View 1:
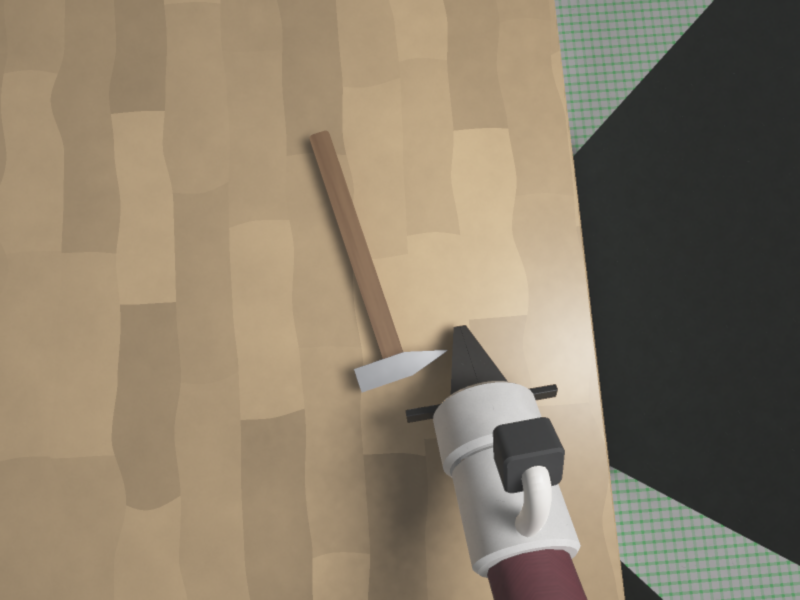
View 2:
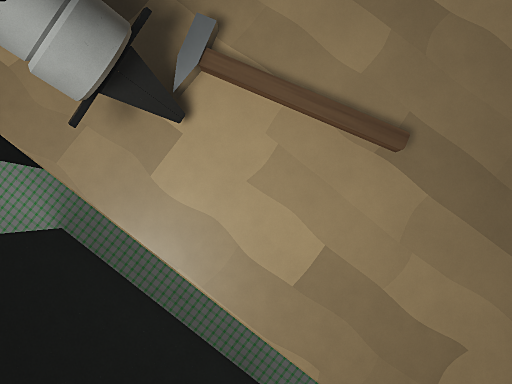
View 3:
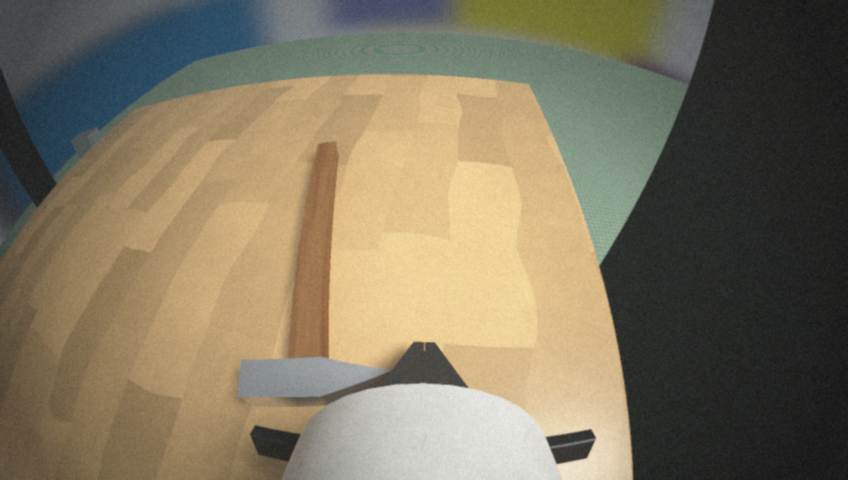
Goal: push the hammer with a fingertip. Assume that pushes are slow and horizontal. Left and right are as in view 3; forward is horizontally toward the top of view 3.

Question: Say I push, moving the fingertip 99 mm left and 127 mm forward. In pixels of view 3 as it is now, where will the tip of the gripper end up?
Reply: (303, 192)

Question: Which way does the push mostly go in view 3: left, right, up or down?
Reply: up

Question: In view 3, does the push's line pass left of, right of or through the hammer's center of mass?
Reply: Right of it

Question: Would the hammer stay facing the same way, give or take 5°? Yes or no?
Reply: No

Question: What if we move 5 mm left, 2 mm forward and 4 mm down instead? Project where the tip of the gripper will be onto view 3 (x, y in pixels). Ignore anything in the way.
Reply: (415, 344)

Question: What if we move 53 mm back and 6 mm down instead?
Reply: (424, 445)
